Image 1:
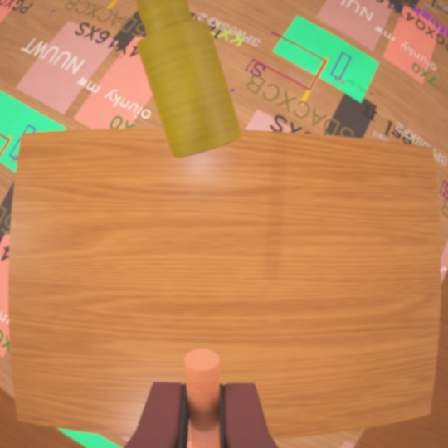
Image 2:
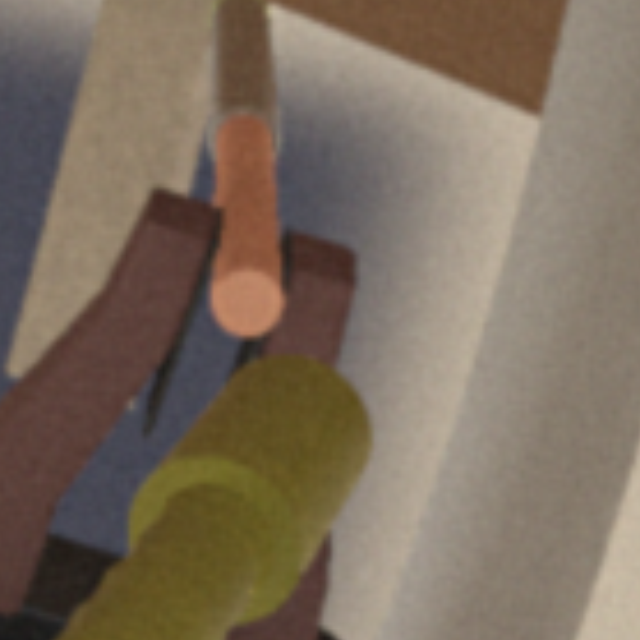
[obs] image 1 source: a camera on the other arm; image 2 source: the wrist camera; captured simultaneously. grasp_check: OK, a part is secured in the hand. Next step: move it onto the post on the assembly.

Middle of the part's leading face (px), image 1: (207, 145)
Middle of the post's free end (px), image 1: (201, 359)
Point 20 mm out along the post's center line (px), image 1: (199, 284)
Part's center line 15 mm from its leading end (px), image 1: (185, 76)
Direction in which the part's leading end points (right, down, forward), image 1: [0.29, 0.89, 0.34]
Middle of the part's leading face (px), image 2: (294, 429)
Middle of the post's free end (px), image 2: (247, 303)
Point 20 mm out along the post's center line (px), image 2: (248, 373)
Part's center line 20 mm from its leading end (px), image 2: (230, 520)
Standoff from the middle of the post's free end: 47.5 mm
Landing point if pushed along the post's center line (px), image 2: (283, 248)
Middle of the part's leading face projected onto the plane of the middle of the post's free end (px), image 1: (210, 340)
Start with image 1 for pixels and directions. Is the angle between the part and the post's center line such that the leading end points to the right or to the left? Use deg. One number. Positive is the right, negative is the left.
17
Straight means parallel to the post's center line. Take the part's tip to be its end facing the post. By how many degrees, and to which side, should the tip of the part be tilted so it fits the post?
17° to the left
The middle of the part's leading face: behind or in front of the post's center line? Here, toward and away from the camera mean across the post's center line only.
Behind
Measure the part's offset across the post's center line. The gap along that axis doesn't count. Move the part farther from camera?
No
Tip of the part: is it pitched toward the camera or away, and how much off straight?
Away, 2°
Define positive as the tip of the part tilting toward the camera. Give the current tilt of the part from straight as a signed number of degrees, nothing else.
-2
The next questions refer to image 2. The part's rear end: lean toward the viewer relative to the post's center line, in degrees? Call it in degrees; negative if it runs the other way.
3
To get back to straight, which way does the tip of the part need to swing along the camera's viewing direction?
Toward the camera
